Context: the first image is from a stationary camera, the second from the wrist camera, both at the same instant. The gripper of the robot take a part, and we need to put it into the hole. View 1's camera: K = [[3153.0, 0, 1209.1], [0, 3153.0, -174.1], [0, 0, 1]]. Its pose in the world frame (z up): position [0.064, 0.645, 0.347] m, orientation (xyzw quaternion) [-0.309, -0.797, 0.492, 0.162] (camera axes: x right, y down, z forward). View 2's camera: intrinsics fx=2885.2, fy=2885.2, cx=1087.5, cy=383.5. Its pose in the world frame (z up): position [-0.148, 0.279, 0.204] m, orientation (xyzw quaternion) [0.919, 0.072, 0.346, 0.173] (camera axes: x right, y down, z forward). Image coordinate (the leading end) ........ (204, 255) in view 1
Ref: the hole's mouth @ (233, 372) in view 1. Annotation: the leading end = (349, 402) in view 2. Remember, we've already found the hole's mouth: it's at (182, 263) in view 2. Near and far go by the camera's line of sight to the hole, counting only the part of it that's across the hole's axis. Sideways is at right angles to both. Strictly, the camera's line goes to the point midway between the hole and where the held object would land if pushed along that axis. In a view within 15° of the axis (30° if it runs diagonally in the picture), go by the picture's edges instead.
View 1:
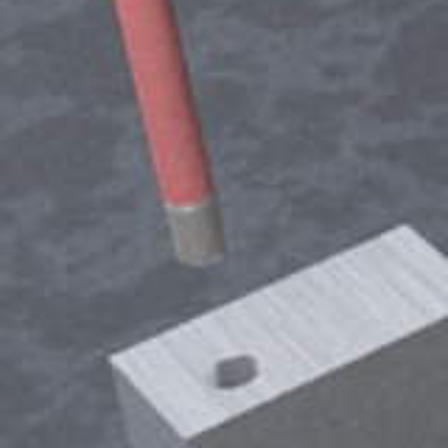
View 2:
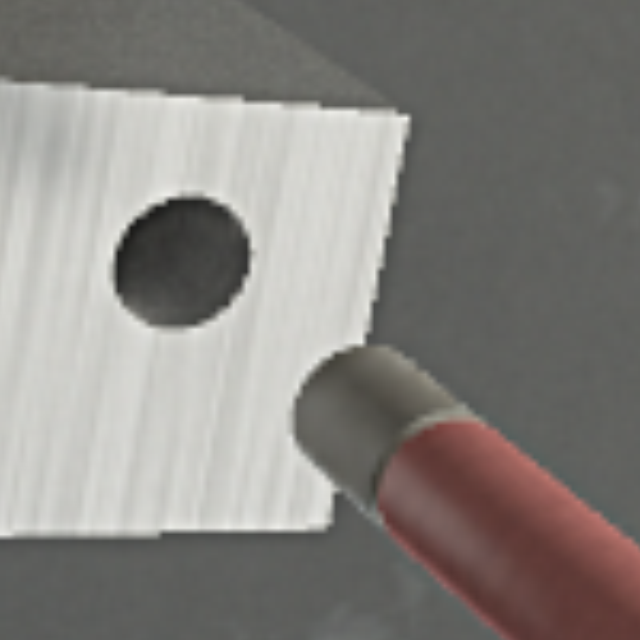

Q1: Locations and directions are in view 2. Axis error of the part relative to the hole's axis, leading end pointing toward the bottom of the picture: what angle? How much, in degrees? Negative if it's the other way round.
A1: 0
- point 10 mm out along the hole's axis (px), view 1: (221, 321)
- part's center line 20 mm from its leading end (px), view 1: (178, 148)
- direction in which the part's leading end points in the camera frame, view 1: [0.05, 0.89, 0.46]
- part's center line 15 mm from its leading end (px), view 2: (473, 509)
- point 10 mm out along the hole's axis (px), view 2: (249, 320)
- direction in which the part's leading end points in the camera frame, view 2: [-0.61, -0.37, 0.70]
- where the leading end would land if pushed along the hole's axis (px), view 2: (187, 263)
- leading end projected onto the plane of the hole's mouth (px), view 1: (231, 373)
